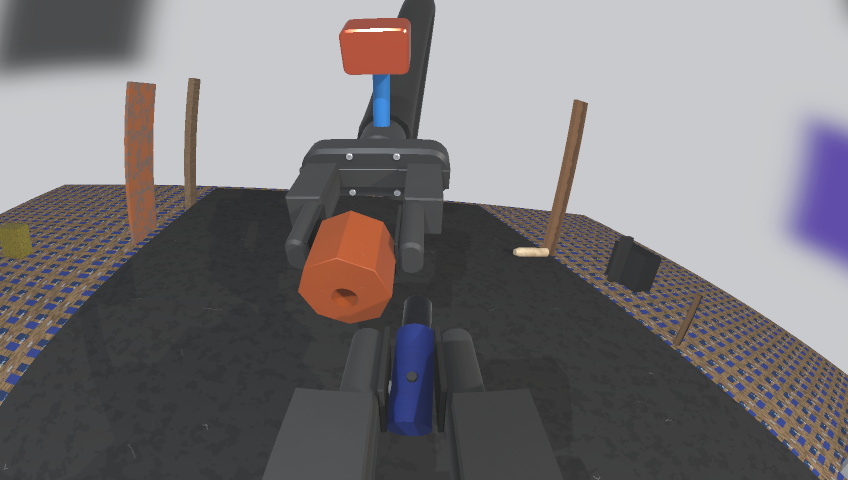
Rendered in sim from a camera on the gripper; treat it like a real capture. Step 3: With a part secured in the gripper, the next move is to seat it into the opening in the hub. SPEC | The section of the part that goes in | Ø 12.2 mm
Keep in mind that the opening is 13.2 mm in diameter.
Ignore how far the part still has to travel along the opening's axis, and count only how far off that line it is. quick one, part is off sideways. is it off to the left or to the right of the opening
to the right

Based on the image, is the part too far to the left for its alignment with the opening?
No

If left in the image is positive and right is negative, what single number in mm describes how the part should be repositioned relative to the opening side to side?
+34 mm

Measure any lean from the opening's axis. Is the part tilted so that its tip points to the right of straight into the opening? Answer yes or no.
yes

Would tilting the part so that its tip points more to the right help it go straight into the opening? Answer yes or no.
no

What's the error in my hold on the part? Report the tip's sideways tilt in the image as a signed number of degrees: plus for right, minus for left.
2°

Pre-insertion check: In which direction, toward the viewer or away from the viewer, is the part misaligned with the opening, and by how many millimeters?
Toward the viewer, 8 mm
